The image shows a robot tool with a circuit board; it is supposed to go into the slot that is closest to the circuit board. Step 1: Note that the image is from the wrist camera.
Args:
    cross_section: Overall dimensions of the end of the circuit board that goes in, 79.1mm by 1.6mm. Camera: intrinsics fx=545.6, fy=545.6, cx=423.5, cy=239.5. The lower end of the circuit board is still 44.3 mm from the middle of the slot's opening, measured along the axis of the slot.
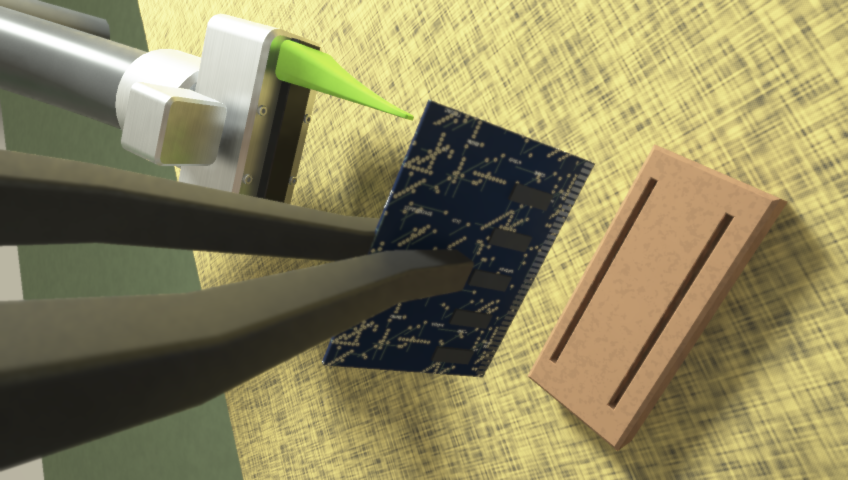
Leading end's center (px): (534, 276)
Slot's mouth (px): (600, 276)
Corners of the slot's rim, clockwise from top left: (649, 180), (656, 183), (555, 362), (550, 358)
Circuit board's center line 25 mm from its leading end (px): (471, 263)
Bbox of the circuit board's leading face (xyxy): [483, 167, 593, 373]
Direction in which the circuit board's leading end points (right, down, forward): [0.84, 0.19, 0.51]
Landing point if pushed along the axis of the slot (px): (593, 272)
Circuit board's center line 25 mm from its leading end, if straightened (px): (489, 280)

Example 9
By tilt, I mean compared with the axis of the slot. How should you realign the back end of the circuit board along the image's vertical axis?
Tilt it down

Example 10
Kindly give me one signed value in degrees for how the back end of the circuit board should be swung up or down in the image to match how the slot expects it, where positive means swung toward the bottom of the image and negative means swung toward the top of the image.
+12°

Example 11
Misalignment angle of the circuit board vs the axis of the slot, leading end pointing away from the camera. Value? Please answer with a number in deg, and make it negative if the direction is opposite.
-16

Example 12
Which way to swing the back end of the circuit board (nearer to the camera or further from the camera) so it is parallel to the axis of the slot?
Nearer

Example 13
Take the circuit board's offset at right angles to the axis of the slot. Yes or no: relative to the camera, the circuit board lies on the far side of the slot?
Yes

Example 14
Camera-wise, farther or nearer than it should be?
Farther
